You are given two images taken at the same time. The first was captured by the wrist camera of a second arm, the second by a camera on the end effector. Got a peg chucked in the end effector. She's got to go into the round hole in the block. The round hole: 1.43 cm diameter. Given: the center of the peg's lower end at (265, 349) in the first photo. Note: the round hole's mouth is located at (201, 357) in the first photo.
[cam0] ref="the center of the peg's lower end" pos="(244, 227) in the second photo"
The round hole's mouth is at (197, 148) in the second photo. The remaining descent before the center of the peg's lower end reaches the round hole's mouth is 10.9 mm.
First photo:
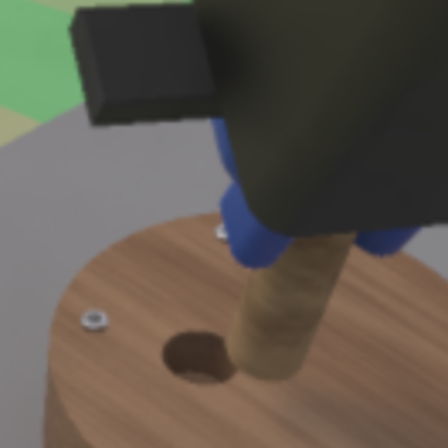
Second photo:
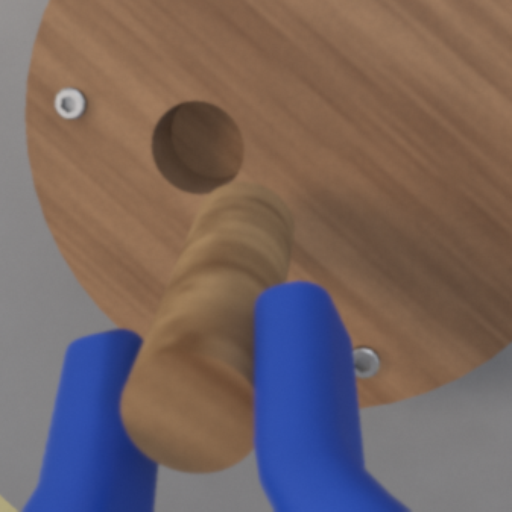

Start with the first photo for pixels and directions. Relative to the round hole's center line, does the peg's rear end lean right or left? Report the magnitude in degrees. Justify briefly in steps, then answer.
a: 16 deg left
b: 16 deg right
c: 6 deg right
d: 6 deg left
Tip at (265, 349)
20 mm back along its center line: (294, 272)
If it were straight, that would be at (283, 259)
The difference has a component of 13.3 px right
At about 6.21 px/mm, that's 13.3 / 6.21 = 2.1 mm
Its rear end leans asin(2.1 / 20) = 6° that way, so its tip points left
Answer: c

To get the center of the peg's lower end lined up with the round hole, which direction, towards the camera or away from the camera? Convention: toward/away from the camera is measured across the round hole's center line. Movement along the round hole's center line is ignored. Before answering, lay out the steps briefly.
The first photo: tip at (265, 349), round hole at (201, 357)
The second photo: tip at (244, 227), round hole at (197, 148)
Let g be the gap along the axis, d the offset away from the first photo's camera, and s the offset to the right in the first photo
s ≈ 10.7 mm
In the first photo it looks 3.1 mm out along the axis: 0.74 g + 0.67 d - 0.02 s = 3.1
In the second photo it looks 1.7 mm out along the axis: 0.33 g - 0.69 d - 0.64 s = 1.7
Solving: g = 11.0 mm, d = -7.2 mm
Answer: Away

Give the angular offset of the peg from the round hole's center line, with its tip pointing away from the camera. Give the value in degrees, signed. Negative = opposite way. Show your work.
Tip at (265, 349)
20 mm back along its center line: (294, 272)
If it were straight, that would be at (283, 259)
The difference has a component of 9.8 px towards the camera
At about 3.88 px/mm, that's 9.8 / 3.88 = 2.5 mm
Its rear end leans asin(2.5 / 20) = 7° that way, so its tip points away from the camera
Answer: 7
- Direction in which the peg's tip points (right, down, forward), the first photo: [-0.11, 0.57, 0.81]
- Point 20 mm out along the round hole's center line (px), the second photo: (156, 179)
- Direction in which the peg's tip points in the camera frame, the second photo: [0.11, -0.34, 0.93]
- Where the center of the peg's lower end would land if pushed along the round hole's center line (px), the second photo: (260, 206)
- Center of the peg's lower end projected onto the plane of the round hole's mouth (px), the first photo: (255, 395)

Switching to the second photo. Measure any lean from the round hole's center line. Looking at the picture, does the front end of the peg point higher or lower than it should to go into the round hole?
higher
